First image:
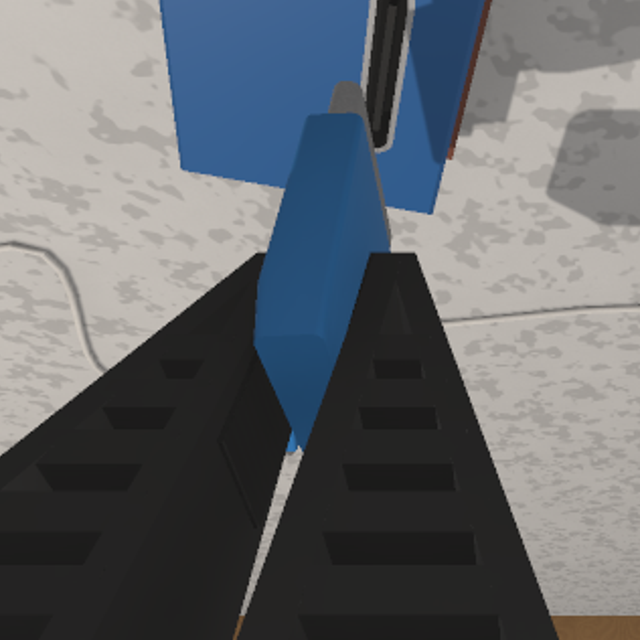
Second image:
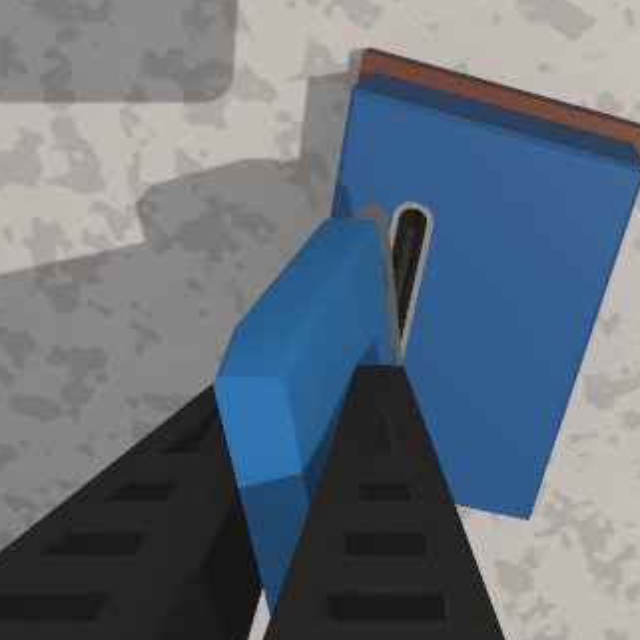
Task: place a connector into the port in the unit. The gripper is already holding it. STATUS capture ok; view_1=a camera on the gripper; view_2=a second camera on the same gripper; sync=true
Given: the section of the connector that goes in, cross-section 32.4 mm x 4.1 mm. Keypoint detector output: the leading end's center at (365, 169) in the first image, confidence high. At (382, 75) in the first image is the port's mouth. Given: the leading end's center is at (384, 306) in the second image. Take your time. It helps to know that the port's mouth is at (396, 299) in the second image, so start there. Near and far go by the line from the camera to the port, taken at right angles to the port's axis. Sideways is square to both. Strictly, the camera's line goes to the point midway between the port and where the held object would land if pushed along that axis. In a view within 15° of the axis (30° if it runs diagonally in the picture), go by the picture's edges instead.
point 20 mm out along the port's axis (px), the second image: (374, 352)
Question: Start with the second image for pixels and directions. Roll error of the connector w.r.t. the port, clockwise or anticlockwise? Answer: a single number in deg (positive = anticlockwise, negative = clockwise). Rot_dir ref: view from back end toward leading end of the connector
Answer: 15
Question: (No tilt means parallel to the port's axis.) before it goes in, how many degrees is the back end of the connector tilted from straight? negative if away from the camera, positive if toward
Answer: -6°
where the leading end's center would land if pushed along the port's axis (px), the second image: (401, 268)
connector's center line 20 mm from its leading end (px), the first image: (349, 264)
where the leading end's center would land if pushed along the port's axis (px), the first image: (380, 102)
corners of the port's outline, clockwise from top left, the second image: (401, 206), (429, 214), (392, 382), (366, 376)
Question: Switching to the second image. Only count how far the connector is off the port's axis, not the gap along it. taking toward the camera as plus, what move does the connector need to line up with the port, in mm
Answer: -5.6 mm
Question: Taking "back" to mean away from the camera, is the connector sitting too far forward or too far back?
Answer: too far forward
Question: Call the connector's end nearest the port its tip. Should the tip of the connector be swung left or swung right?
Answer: It should be swung left.
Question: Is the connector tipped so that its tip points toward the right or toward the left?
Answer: Its tip points toward the right.
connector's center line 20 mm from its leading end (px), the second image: (346, 380)
